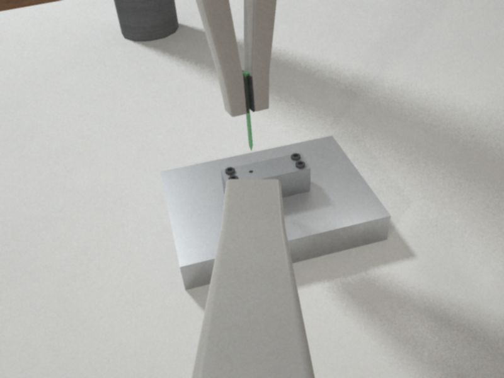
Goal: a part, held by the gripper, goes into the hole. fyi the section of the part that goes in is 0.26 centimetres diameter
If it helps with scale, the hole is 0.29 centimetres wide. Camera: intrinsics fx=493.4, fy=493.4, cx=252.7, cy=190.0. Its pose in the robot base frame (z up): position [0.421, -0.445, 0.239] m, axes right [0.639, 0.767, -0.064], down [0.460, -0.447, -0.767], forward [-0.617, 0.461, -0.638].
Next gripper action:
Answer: Tilt the part's upper end 8 deg toward the viewer, pivoting on its leading end. Shift the part 1.3 mm to the left and 0.9 mm away from the viewer. Then guide it straight in.
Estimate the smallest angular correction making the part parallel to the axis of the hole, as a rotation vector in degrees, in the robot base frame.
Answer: [4, 6, 0]
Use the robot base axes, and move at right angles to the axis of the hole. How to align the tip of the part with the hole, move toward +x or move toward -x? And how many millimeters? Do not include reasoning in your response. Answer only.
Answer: 1.5 mm -x
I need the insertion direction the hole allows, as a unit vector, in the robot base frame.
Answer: [0.00, 0.00, -1.00]
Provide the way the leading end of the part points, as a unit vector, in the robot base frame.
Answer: [0.11, -0.07, -0.99]
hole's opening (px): [251, 171]
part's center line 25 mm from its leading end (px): [248, 114]
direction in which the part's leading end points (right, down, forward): [0.08, 0.84, 0.53]
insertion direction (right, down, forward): [0.06, 0.77, 0.64]
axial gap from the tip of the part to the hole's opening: 17.3 mm
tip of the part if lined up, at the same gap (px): [249, 150]
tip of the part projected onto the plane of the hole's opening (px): [253, 172]
